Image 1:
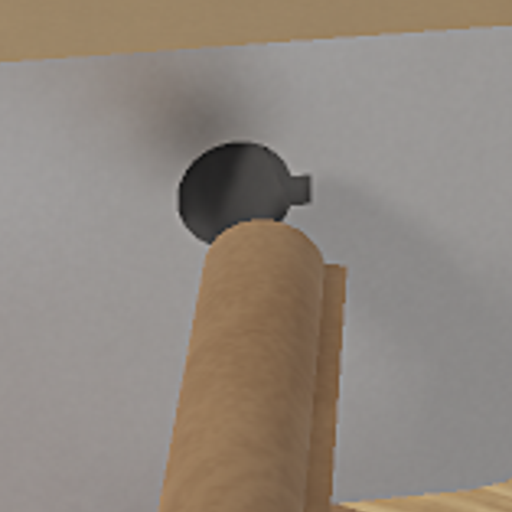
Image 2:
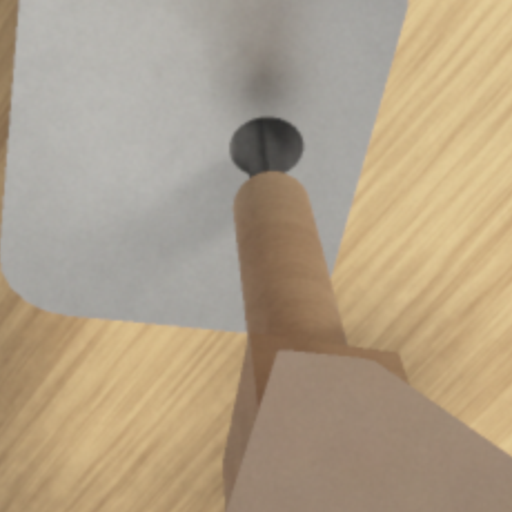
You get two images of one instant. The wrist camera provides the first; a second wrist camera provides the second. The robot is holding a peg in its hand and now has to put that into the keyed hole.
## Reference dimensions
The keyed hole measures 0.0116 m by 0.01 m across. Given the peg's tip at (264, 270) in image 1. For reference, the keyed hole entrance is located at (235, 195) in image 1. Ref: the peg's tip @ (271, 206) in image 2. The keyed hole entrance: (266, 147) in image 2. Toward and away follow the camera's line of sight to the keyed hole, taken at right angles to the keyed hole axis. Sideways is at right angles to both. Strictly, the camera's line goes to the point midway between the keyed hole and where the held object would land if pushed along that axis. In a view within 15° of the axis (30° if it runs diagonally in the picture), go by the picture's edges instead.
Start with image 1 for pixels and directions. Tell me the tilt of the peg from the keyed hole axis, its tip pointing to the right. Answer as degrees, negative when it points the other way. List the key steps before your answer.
Tip at (264, 270)
20 mm back along its center line: (245, 418)
If it were straight, that would be at (321, 410)
The difference has a component of 74.3 px to the left
At about 14.26 px/mm, that's 74.3 / 14.26 = 5.2 mm
Its rear end leans asin(5.2 / 20) = 15° that way, so its tip points to the right
So: 15
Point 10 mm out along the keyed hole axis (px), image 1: (258, 252)
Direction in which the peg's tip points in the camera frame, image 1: [0.12, -0.59, 0.80]
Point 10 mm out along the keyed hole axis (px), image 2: (270, 193)
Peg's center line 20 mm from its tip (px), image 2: (284, 275)
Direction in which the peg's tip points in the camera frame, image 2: [-0.08, -0.36, 0.93]
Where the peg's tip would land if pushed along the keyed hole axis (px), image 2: (266, 147)
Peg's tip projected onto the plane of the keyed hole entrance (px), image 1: (235, 196)
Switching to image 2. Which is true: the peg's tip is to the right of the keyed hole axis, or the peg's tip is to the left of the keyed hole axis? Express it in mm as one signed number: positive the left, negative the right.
0.1
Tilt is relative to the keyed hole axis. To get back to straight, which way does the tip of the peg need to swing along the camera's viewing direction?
Toward the camera
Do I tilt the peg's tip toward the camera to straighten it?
Yes.
